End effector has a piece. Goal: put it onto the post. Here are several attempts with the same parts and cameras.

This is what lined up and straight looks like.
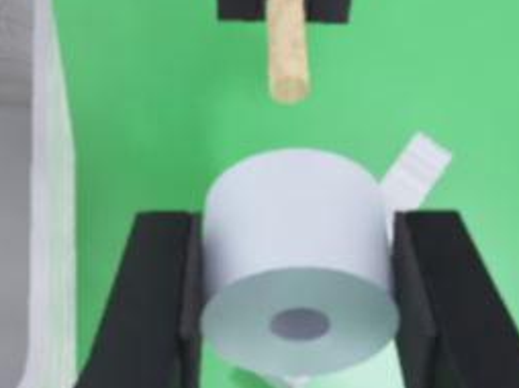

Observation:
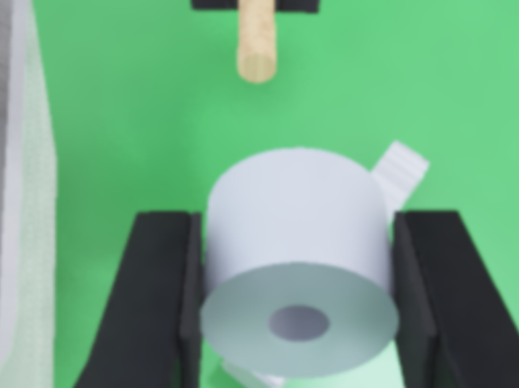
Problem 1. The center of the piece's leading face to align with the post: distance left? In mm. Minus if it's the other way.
+5
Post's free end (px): (257, 68)

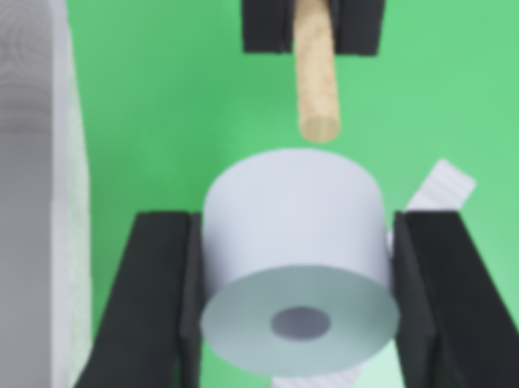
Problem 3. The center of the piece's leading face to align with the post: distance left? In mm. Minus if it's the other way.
-5
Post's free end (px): (320, 128)

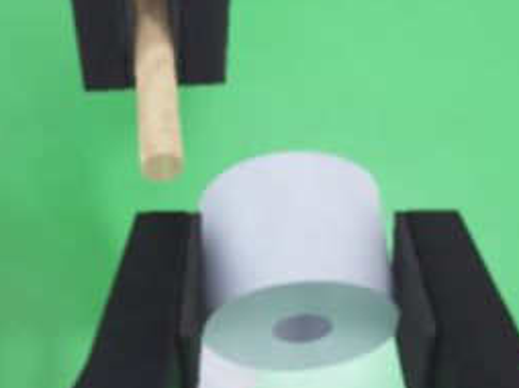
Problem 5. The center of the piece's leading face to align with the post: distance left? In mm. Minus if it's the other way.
+17
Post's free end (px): (162, 167)

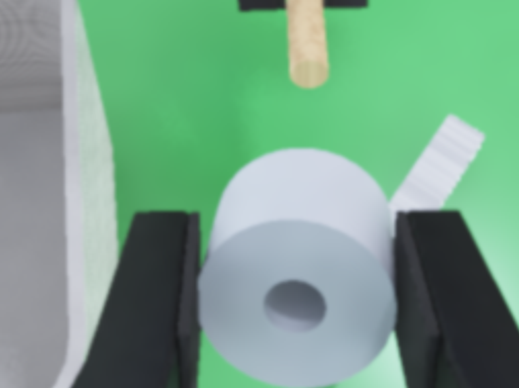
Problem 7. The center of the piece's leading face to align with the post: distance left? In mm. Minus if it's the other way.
-2
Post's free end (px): (309, 74)

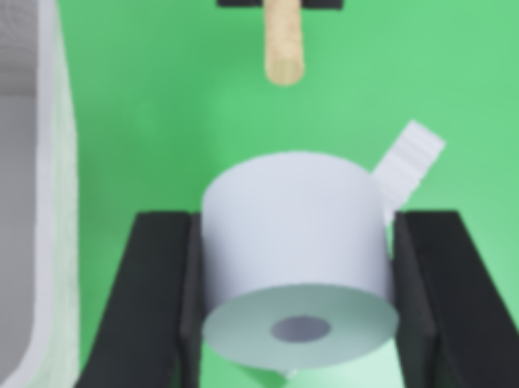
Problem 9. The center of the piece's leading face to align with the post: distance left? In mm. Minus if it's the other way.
0
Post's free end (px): (284, 71)

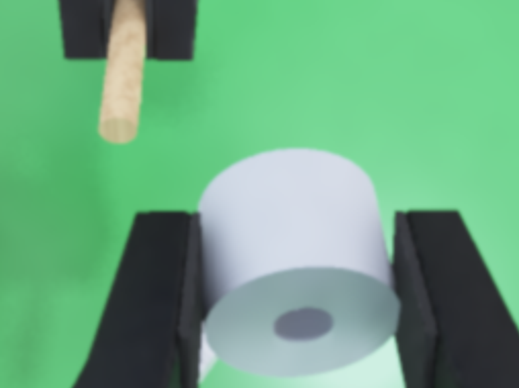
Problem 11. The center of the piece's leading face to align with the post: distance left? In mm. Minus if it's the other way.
+25
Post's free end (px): (117, 130)

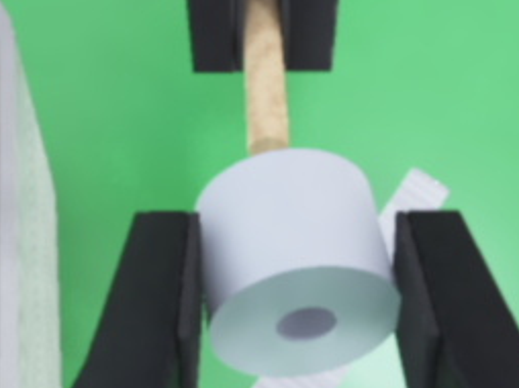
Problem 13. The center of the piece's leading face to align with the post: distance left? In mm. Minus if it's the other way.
+2
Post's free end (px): (268, 151)
